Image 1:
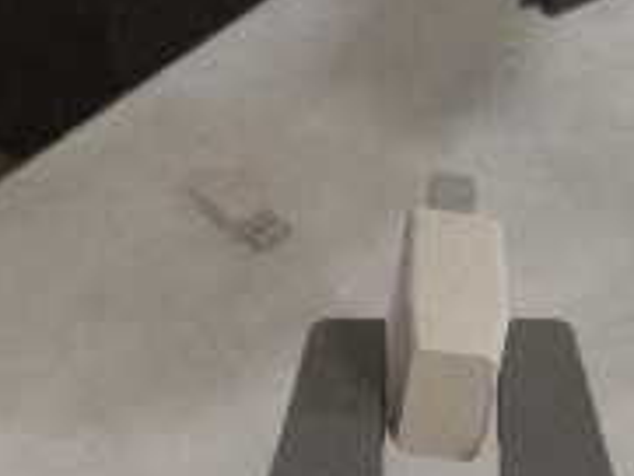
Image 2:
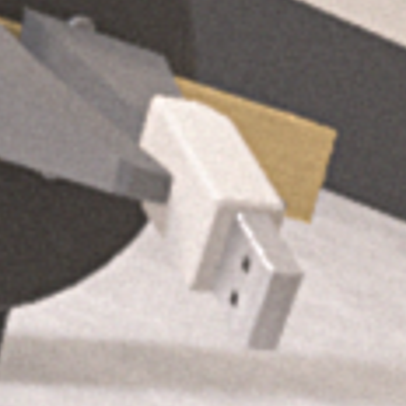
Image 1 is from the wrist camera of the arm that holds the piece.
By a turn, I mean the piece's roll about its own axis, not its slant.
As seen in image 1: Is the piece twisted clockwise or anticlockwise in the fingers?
Clockwise
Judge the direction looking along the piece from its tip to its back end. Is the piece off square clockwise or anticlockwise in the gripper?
Anticlockwise
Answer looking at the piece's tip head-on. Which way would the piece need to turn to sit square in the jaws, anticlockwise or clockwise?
Clockwise
